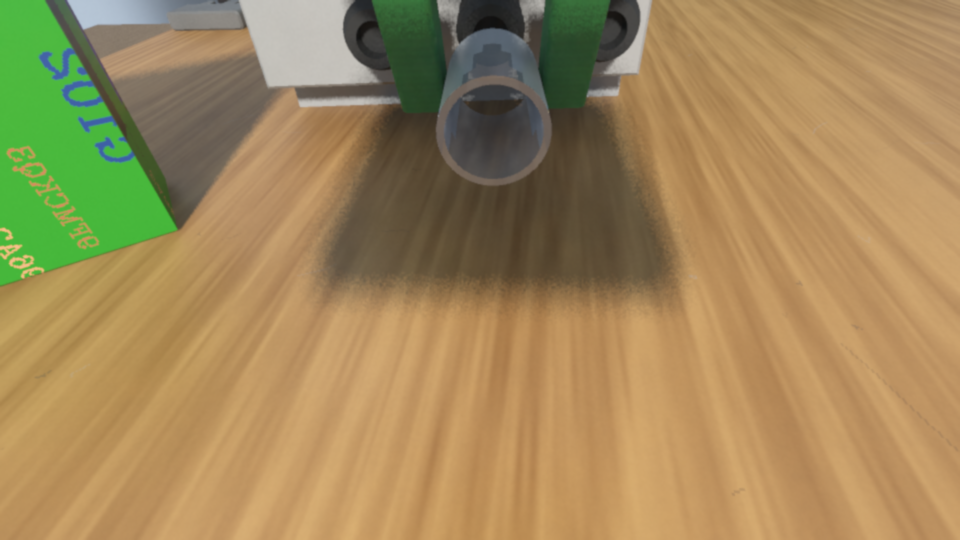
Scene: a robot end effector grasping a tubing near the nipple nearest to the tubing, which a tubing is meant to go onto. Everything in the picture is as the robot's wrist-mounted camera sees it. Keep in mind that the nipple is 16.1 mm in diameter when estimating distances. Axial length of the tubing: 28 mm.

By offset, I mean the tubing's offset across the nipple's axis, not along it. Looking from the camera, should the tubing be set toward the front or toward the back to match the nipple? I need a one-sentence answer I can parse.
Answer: It should be set toward the front.
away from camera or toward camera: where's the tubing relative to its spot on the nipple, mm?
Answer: away from camera, 5 mm
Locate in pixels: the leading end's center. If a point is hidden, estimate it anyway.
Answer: [492, 77]
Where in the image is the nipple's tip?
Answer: [490, 35]
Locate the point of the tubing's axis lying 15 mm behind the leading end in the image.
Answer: [493, 104]
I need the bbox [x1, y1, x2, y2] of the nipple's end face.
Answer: [462, 4, 518, 64]
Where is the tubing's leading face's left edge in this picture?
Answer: [448, 80]
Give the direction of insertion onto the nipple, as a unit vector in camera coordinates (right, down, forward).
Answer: [0.01, -0.66, 0.76]
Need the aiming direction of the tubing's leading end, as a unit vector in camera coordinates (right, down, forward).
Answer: [0.01, -0.66, 0.76]
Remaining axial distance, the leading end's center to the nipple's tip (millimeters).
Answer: Unclear from nearly end-on: probably 5 to 17 mm. A side view would settle it.
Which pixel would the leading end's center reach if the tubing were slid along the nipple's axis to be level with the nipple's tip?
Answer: [491, 60]
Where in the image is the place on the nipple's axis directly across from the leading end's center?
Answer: [491, 51]
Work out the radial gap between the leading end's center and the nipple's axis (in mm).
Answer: 5 mm
